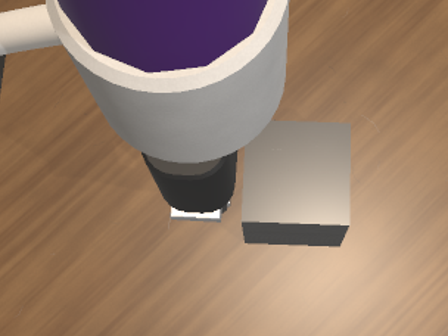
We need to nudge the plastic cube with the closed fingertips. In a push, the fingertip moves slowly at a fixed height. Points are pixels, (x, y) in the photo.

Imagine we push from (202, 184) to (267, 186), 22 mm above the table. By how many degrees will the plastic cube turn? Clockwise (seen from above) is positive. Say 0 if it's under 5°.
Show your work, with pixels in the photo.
In the photo, it goes mostly right.
The center of mass is at (295, 186).
The push's line passes through the center of mass.
Pushing right, through the center of mass, slides it with almost no turn.
Answer: 0
